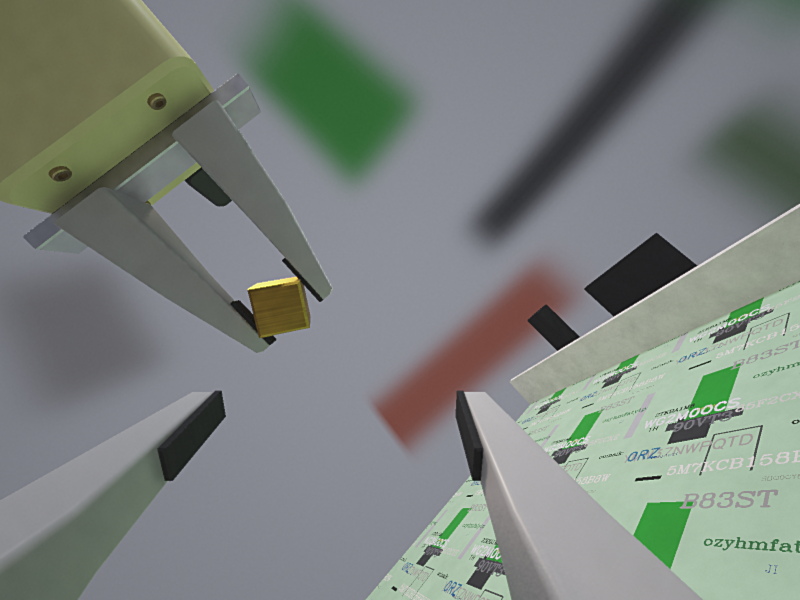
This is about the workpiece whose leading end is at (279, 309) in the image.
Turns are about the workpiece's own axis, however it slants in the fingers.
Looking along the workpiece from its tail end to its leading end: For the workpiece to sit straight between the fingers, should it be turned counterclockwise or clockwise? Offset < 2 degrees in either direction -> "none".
Clockwise
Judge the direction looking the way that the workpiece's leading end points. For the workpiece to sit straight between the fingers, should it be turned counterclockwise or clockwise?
Clockwise
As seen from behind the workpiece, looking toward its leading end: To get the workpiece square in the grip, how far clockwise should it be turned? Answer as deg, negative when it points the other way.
+31
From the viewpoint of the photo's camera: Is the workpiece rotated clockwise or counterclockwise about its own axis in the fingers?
Clockwise
